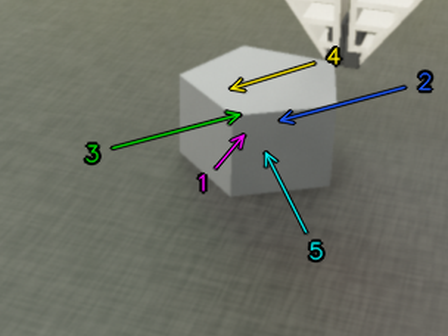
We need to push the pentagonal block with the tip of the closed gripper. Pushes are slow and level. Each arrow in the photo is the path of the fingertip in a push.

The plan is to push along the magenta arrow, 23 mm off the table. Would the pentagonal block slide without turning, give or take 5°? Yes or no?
Yes
